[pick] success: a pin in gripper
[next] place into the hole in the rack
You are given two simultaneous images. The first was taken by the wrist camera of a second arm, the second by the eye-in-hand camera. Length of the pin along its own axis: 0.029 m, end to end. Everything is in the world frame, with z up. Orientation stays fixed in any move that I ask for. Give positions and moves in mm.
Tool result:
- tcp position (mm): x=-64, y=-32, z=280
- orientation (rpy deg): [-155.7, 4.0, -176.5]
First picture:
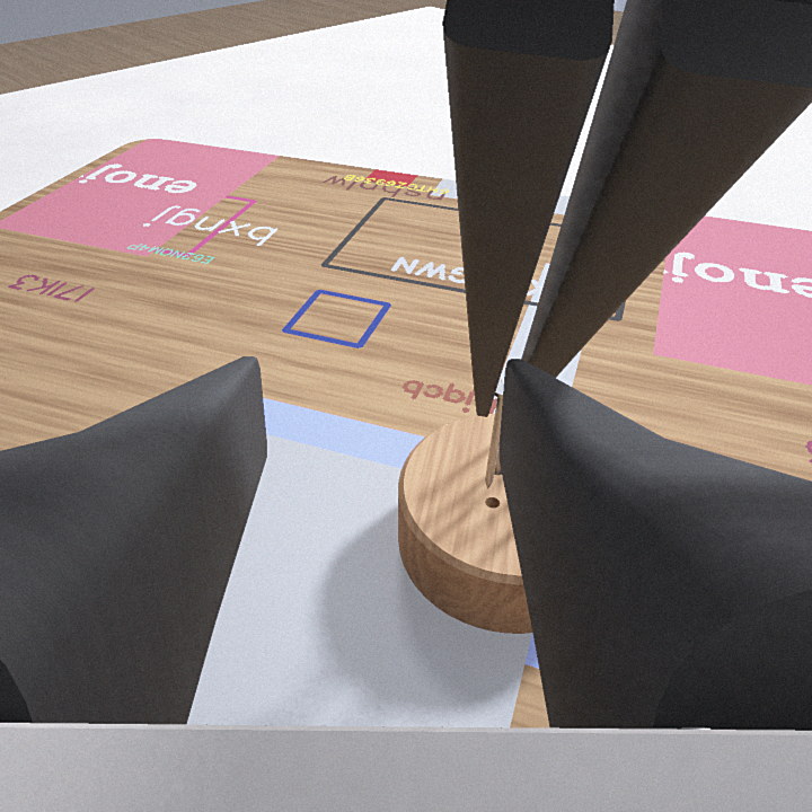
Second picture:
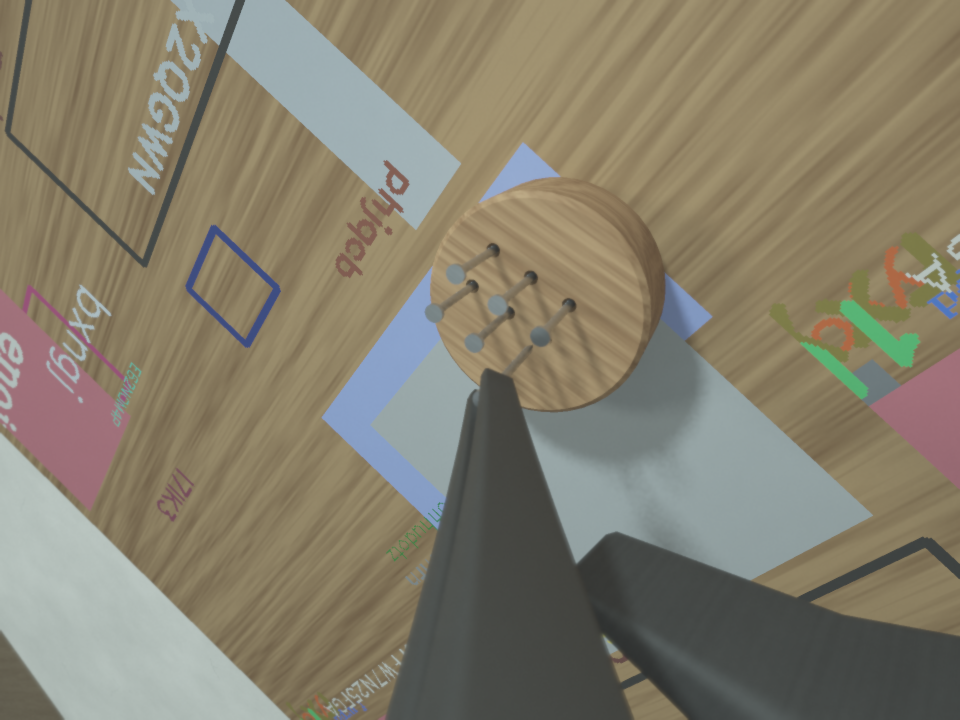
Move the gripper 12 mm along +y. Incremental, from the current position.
x=0, y=12, z=0

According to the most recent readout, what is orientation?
[-155.7, 4.0, -176.5]

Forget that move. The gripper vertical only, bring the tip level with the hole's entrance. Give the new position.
x=-64, y=-32, z=277
